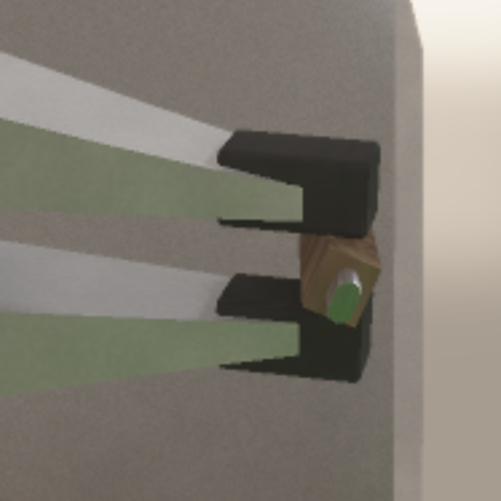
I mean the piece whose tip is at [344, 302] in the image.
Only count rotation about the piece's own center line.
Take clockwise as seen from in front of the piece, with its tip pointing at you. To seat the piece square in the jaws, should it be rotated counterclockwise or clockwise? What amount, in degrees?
counterclockwise, 22°

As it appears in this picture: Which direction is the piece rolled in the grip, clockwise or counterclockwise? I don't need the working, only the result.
clockwise

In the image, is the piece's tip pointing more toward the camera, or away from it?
toward
